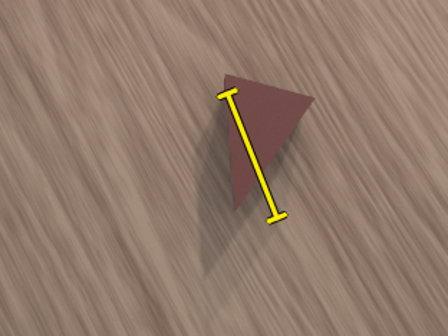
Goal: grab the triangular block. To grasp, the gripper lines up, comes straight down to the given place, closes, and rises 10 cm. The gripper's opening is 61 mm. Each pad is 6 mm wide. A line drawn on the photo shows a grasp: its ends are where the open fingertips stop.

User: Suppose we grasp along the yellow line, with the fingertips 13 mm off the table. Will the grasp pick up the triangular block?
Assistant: No.
